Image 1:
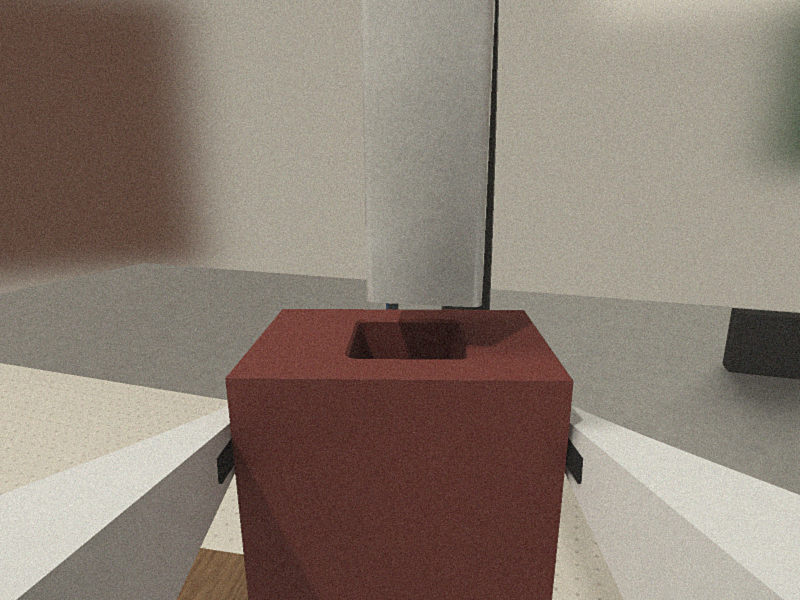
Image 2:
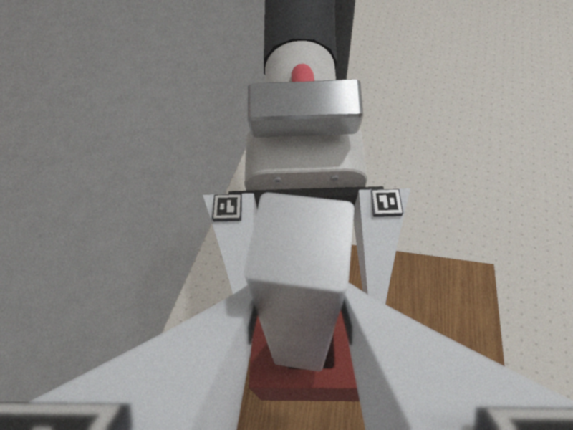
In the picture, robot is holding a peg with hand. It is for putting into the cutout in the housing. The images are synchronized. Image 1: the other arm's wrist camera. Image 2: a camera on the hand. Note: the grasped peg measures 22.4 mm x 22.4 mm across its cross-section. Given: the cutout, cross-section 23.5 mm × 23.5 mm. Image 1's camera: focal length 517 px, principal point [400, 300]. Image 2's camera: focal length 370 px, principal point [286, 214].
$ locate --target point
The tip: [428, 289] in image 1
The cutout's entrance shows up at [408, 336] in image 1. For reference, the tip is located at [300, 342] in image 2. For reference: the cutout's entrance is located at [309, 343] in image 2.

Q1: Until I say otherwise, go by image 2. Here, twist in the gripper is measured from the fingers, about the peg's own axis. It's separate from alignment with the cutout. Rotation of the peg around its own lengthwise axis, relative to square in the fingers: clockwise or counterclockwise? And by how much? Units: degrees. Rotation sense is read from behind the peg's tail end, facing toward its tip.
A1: 8° clockwise

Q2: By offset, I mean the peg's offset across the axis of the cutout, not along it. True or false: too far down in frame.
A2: True

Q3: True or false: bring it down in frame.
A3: False

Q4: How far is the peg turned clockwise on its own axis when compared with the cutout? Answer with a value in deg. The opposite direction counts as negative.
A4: 8
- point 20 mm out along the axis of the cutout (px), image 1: [408, 244]
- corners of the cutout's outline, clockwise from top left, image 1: [359, 319], [458, 320], [469, 358], [347, 357]
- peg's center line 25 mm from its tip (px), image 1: [430, 168]
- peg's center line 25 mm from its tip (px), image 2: [300, 329]
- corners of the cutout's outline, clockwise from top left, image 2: [286, 319], [332, 319], [334, 368], [285, 368]
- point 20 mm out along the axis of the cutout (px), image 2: [310, 333]
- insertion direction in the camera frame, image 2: [0.03, 0.52, 0.85]
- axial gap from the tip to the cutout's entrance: 10 mm
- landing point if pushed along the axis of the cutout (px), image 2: [300, 347]
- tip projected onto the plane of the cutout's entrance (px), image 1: [428, 333]
